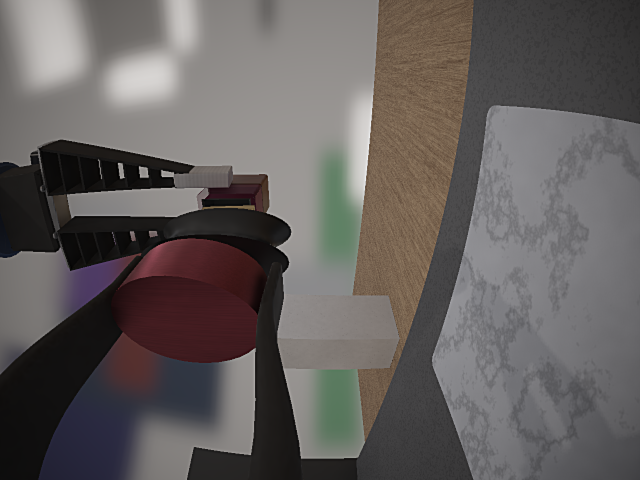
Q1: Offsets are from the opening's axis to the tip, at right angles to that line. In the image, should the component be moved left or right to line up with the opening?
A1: Left
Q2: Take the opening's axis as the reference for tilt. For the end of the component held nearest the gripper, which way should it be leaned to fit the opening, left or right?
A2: left
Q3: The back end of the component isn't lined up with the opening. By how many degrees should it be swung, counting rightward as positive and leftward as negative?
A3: -5°
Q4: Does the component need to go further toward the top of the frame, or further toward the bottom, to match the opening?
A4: Further toward the bottom
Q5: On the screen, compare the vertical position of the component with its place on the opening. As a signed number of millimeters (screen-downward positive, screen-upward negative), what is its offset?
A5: -5.0 mm
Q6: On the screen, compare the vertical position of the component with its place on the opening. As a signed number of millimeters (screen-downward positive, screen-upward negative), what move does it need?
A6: +5.0 mm
